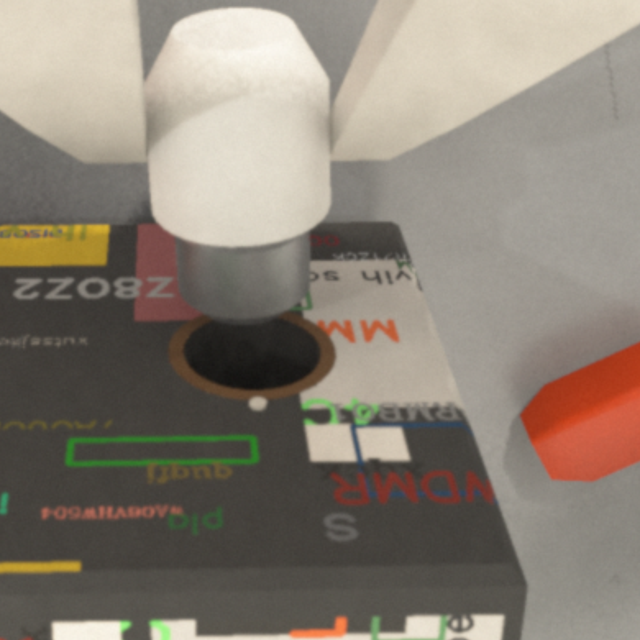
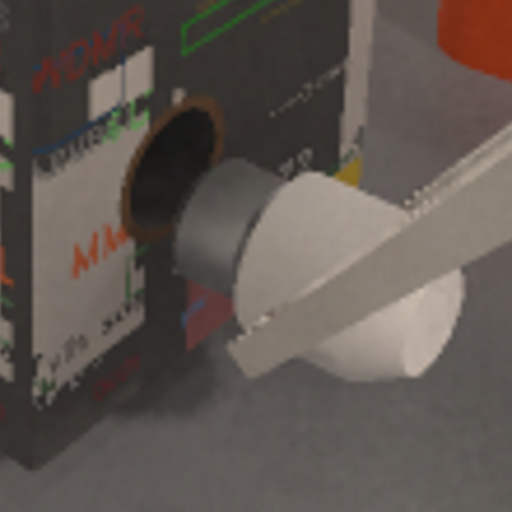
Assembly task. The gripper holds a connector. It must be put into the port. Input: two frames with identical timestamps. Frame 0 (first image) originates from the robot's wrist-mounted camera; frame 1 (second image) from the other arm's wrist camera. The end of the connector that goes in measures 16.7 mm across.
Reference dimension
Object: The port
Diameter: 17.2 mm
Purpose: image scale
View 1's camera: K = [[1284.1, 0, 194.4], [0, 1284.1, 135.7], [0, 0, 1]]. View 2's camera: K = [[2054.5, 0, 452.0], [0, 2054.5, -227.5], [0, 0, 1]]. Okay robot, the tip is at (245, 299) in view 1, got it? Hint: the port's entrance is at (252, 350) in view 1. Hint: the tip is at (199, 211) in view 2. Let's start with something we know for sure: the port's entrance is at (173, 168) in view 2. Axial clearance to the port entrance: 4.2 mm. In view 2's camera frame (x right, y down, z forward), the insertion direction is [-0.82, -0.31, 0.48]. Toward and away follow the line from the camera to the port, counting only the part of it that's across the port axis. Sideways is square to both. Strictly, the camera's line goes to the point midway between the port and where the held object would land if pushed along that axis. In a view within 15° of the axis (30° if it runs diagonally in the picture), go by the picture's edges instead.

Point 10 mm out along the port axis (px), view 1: (253, 281)
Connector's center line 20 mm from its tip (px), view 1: (238, 158)
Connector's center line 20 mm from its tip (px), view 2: (323, 269)
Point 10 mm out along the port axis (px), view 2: (231, 199)
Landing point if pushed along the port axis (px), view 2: (175, 198)
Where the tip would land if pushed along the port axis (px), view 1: (244, 327)

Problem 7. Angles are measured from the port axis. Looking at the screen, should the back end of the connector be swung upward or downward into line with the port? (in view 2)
downward

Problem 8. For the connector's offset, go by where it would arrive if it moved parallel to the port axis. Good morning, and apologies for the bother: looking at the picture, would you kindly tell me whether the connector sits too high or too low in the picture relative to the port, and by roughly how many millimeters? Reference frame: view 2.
Too low, by 3.3 mm

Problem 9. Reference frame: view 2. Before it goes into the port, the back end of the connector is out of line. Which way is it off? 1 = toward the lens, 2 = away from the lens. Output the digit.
2

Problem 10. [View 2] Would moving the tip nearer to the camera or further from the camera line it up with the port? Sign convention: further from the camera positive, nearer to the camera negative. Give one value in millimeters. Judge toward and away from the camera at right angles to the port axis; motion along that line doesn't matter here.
-4.2

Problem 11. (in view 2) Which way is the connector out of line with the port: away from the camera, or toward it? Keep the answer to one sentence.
It is out of line away from the camera.
